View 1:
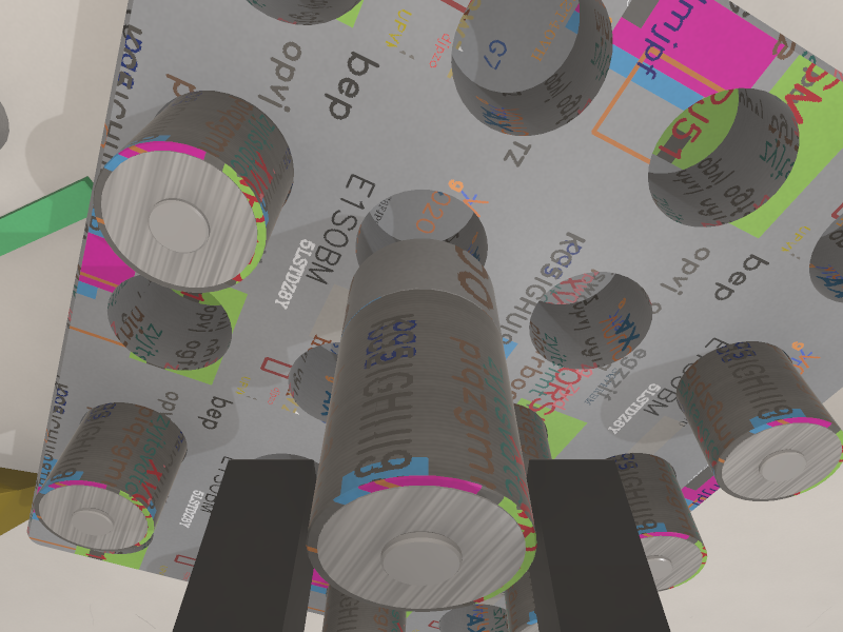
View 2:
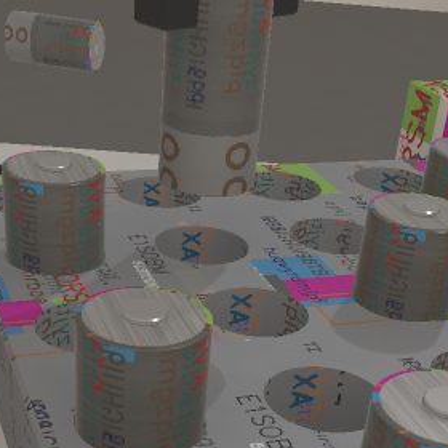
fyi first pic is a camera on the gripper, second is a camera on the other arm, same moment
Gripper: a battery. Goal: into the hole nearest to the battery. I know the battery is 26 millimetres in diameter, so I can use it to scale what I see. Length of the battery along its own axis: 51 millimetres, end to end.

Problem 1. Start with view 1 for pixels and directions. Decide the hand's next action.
It's lined up and straight, so slide it straight in.
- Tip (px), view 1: (421,301)
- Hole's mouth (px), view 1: (421,250)
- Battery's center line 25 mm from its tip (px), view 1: (421,399)
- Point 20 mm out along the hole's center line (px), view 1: (421,307)
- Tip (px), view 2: (206,180)
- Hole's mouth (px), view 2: (201,244)
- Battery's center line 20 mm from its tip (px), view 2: (212,103)
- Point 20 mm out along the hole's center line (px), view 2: (207,173)
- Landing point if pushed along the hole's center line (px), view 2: (201,244)
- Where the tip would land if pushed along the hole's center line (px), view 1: (421,250)
